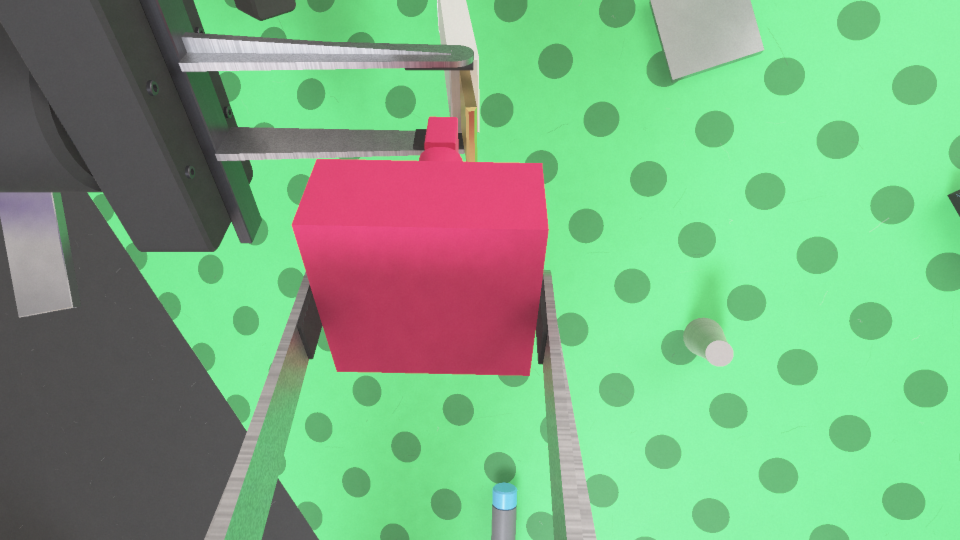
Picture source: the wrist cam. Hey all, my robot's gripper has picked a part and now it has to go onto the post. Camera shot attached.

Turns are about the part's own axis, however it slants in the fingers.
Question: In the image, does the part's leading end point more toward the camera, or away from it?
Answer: away
